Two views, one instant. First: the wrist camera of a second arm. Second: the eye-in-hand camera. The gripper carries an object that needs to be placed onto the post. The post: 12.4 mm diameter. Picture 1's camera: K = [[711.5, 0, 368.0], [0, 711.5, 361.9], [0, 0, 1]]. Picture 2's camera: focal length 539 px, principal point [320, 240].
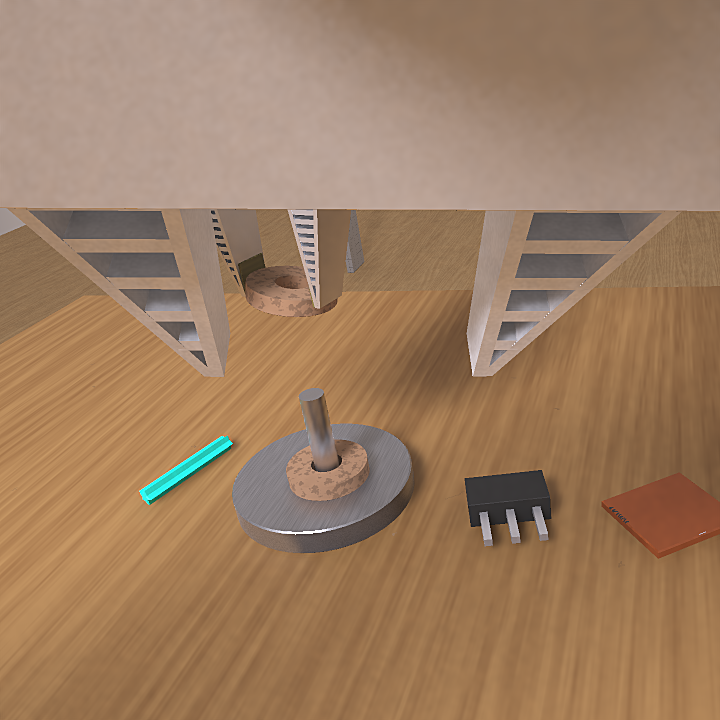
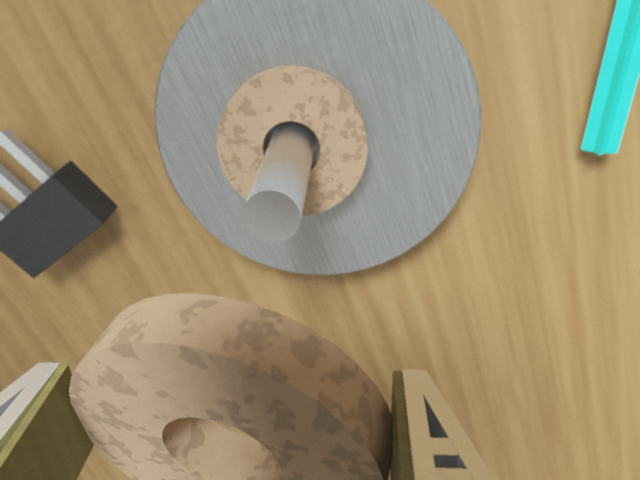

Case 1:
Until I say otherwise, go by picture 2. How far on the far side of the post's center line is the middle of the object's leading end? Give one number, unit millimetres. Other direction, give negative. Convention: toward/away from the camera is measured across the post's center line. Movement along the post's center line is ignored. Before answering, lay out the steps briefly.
Picture 2: leading end at [244, 404], post at [271, 217]
Picture 1: leading end at [291, 298], post at [311, 394]
Let g be the gap along the axis, d the offset away from picture 2's camera, and s the offset to the right in picture 2
s ≈ 3.6 mm
In picture 2 it looks 25.8 mm out along the axis: 0.49 g + 0.87 d - 0.03 s = 25.8
In picture 1 it looks 44.8 mm out along the axis: 0.88 g + 0.2 d + 0.42 s = 44.8
Solving: g = 48.7 mm, d = 2.4 mm
=> 2.4
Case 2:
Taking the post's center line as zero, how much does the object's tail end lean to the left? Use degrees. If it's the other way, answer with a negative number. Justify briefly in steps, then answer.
Leading end at [244, 404]
10 mm back along its center line: [214, 472]
If it were straight, that would be at [229, 467]
The difference has a component of 13.1 px to the left
At about 8.2 px/mm, that's 13.1 / 8.2 = 1.6 mm
Its tail end leans asin(1.6 / 10) = 9° that way, so its leading end points to the right
=> 9
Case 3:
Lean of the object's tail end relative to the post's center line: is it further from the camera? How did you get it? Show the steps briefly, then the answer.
Leading end at [244, 404]
10 mm back along its center line: [214, 472]
If it were straight, that would be at [229, 467]
The difference has a component of 9.8 px further from the camera
At about 5.2 px/mm, that's 9.8 / 5.2 = 1.9 mm
Its tail end leans asin(1.9 / 10) = 11° that way, so its leading end points nearer to the camera
=> Yes
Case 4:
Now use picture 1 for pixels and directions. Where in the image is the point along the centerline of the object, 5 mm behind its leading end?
[292, 288]
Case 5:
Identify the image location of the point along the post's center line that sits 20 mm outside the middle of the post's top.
[302, 357]
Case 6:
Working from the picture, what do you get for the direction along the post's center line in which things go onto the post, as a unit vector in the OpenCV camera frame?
[0.16, 0.88, 0.44]
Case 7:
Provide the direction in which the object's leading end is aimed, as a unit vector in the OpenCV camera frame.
[-0.09, 0.88, 0.46]
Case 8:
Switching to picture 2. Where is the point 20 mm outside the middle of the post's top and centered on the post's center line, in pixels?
[256, 269]
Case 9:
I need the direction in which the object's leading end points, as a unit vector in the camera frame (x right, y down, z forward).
[0.26, -0.60, 0.75]
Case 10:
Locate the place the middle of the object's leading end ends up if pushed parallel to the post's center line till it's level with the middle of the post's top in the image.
[284, 232]
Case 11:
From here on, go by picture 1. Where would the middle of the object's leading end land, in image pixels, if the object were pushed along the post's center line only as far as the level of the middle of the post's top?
[312, 389]
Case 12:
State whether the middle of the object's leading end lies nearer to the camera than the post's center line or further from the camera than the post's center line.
Further
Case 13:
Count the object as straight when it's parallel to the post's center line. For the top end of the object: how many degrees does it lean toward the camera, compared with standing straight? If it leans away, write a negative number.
+4°
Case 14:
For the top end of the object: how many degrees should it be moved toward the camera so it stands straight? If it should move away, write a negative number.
-4°
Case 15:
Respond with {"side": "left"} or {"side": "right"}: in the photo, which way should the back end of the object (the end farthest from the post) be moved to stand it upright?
{"side": "left"}
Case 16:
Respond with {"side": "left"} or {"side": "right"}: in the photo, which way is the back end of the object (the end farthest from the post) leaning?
{"side": "right"}
